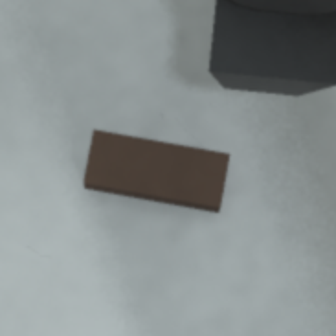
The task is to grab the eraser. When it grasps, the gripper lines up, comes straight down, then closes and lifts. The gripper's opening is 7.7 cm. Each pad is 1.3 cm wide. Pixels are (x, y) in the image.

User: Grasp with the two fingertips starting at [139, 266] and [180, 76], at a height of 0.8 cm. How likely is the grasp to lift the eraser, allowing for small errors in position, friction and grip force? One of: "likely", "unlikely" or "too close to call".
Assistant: likely
